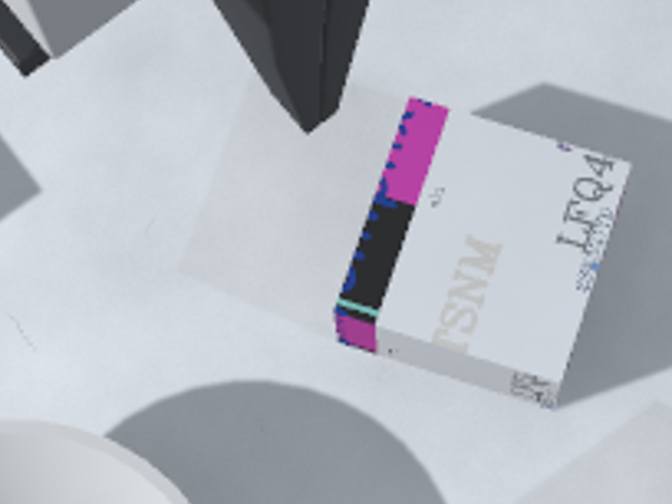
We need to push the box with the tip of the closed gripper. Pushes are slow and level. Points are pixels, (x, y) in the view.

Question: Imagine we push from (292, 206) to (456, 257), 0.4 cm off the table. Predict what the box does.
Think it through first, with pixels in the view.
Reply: In the view, it goes mostly right.
The center of mass is at (482, 254). Projected to the push's height, it's at (481, 265).
The push's line passes through the center of mass.
Pushing right, through the center of mass, slides it with almost no turn.
Answer: It slides along with almost no turn.
